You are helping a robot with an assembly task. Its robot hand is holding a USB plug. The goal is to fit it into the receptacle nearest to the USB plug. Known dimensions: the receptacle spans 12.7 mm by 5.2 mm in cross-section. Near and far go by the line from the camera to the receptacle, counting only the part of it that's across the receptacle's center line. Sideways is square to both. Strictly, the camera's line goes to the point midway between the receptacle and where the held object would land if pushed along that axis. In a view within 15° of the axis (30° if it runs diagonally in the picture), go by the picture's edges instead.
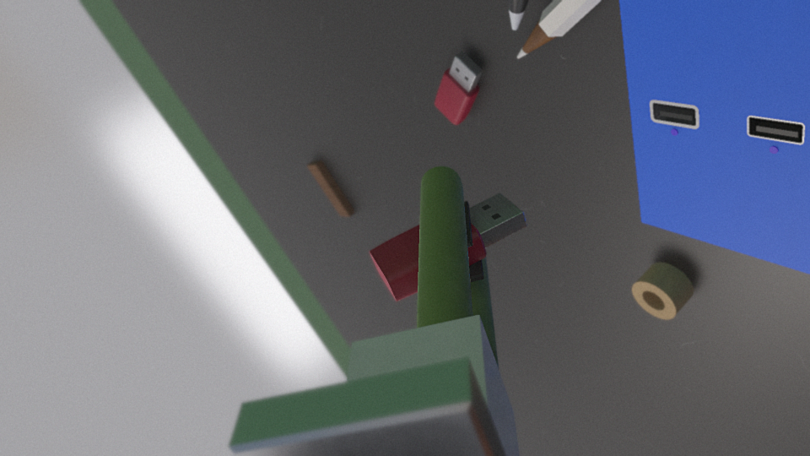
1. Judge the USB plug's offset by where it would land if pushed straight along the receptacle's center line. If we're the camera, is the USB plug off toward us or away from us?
away from us
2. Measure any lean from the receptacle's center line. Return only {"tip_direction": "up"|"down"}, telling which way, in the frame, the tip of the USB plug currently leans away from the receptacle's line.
{"tip_direction": "down"}
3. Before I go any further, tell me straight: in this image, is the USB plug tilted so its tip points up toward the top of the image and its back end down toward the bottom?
No
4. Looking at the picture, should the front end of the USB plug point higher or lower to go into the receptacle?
higher
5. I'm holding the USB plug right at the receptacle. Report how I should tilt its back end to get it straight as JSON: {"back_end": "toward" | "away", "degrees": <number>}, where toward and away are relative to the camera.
{"back_end": "toward", "degrees": 16}
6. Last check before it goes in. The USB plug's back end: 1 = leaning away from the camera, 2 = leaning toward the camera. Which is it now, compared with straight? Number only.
1
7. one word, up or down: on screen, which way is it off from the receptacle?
up
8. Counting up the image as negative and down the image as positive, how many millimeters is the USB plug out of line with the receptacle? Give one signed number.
-5 mm
